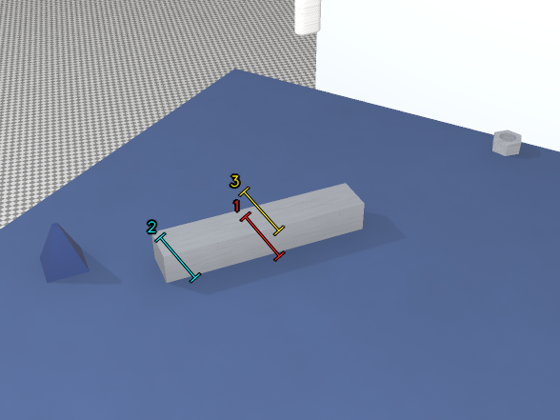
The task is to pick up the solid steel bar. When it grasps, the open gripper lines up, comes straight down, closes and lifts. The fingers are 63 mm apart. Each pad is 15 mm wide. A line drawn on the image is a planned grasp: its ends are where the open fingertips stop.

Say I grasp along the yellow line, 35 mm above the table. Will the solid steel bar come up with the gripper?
No.
